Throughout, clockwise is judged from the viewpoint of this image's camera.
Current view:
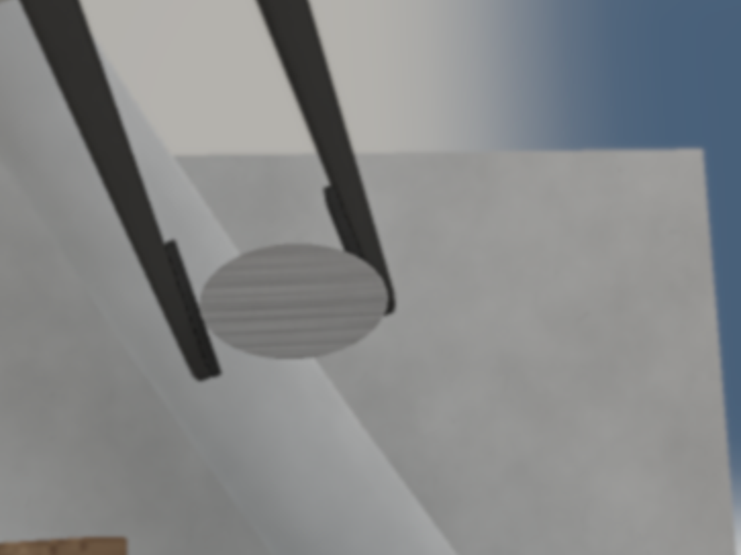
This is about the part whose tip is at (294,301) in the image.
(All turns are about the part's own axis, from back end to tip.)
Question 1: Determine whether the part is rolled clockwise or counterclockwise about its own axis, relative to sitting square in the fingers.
clockwise
